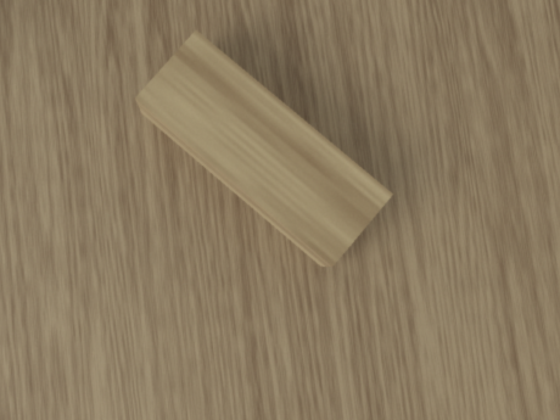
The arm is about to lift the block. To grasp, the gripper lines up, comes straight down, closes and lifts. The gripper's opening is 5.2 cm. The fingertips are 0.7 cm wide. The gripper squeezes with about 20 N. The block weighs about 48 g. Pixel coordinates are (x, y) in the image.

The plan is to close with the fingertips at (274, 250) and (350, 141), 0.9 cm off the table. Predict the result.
It's held firmly, and lifts cleanly.
